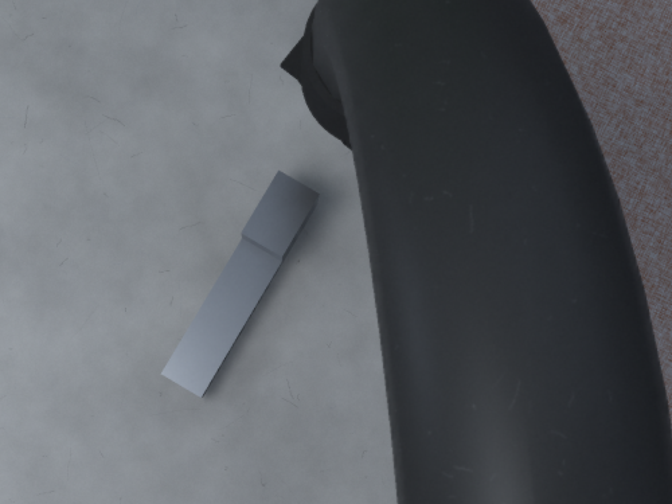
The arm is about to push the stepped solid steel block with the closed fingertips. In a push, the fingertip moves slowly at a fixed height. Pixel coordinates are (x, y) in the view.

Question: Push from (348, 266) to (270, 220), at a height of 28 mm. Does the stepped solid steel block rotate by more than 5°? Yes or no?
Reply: Yes
